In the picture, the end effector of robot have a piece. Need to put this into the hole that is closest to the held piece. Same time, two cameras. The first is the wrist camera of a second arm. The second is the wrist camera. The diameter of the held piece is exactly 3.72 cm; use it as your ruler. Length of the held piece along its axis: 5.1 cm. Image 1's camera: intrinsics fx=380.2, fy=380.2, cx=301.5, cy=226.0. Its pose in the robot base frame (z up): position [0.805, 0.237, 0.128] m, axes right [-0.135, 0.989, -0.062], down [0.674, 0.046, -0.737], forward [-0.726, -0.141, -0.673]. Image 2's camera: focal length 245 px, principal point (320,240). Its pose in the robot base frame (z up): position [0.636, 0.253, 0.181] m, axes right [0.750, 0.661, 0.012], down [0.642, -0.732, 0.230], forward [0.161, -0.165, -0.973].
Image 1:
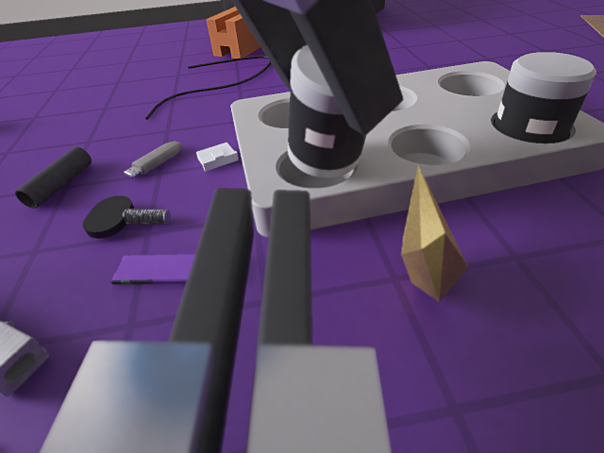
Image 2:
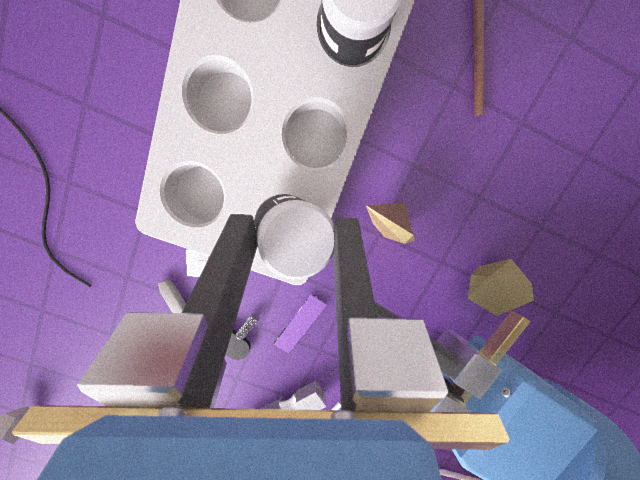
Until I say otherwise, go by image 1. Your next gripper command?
Swing the piece's rear end 7 degrees left and 15 degrees away from the camera, pivoting on its leading end. Move the piece 4 mm left and 3 mm towards the camera. Then slide it straight in.
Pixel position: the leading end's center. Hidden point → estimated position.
(323,152)
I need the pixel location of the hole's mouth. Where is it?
(316,163)
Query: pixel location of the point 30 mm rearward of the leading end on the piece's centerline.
(331,105)
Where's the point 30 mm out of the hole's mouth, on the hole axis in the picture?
(314,108)
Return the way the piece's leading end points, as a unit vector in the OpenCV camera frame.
[-0.06, 0.54, 0.84]
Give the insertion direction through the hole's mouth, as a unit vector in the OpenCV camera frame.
[0.06, 0.74, 0.67]
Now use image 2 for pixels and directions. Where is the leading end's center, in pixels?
(282,222)
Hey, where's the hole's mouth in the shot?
(284,228)
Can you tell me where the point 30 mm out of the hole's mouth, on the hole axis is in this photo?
(276,238)
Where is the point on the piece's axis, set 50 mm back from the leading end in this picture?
(299,242)
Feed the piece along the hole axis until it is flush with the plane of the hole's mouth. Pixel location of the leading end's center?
(283,221)
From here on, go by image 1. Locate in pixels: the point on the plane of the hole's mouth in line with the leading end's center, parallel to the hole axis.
(324,160)
